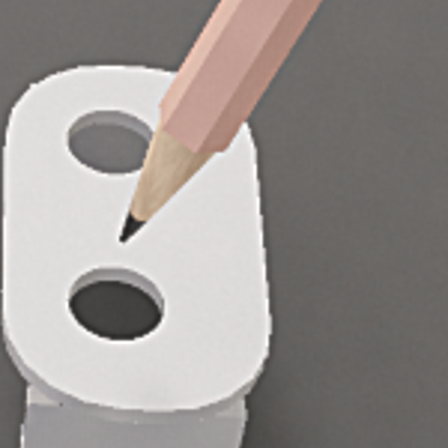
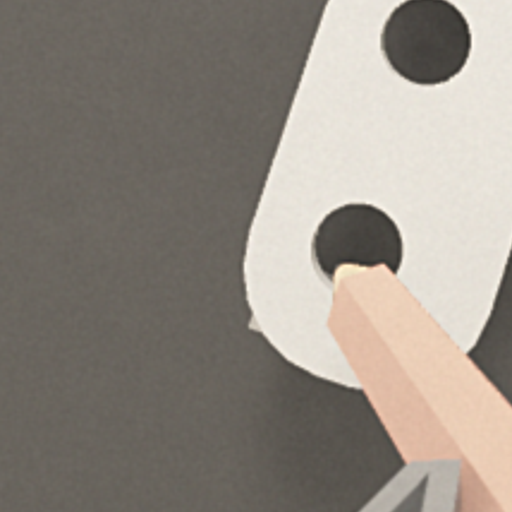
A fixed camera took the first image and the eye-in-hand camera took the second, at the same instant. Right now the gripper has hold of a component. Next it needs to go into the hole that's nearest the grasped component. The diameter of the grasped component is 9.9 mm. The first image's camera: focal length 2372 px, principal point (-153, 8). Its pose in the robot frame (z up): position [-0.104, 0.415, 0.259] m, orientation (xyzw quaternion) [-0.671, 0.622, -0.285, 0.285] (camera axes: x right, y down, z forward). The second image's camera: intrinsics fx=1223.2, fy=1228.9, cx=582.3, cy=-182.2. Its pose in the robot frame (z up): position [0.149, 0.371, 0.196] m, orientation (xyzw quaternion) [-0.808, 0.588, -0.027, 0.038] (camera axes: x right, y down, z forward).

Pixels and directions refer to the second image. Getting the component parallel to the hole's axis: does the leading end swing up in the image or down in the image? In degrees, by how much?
up, 0.9°
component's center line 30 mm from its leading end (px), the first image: (231, 64)
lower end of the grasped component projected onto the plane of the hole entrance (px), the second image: (355, 244)
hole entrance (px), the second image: (356, 250)
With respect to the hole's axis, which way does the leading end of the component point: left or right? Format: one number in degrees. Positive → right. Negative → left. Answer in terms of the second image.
-21.0
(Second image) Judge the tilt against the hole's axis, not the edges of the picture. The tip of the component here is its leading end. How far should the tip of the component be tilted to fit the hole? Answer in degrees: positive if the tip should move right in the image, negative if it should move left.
+21.0°
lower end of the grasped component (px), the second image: (339, 267)
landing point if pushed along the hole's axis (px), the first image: (113, 299)
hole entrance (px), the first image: (116, 303)
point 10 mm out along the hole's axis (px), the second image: (342, 270)
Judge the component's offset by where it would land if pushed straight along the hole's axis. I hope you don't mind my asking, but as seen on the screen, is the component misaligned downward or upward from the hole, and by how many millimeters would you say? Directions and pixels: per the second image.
Upward, 0.7 mm
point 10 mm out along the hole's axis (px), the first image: (124, 251)
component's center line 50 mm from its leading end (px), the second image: (437, 402)
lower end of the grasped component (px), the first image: (122, 240)
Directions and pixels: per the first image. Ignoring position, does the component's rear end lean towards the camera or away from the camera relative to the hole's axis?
away
